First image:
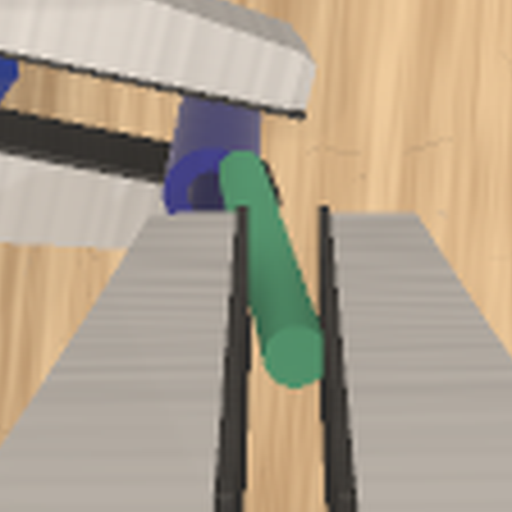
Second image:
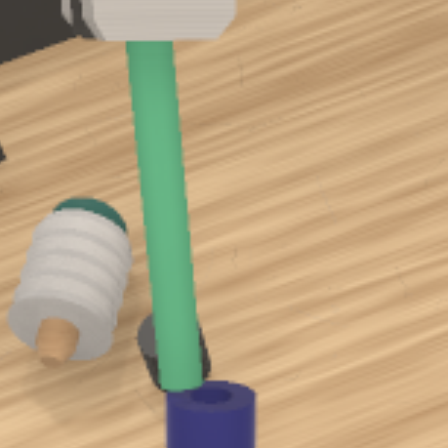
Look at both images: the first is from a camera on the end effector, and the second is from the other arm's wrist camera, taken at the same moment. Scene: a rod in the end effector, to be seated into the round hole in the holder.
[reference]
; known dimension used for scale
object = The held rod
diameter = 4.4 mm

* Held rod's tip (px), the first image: (241, 172)
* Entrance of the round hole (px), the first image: (211, 194)
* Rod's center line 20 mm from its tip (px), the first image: (260, 235)
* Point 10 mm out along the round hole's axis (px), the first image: (207, 231)
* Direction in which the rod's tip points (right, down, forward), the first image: [-0.10, -0.23, 0.97]
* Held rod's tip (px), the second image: (181, 384)
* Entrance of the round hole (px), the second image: (210, 395)
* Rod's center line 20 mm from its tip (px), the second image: (162, 183)
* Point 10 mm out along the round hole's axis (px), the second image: (210, 298)
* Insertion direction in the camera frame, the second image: [0.00, 0.91, 0.41]
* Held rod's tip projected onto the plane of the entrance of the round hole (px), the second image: (181, 388)
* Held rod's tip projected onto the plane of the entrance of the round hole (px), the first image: (241, 171)

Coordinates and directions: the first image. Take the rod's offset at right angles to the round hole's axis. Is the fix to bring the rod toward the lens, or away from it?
Away from the lens, 3 mm.

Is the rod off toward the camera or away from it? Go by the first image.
toward

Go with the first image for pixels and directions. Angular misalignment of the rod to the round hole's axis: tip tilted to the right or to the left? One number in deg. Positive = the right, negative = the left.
-5

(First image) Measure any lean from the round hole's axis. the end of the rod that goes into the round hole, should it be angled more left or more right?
right

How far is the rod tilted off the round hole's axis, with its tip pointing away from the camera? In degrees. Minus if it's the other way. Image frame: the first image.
4
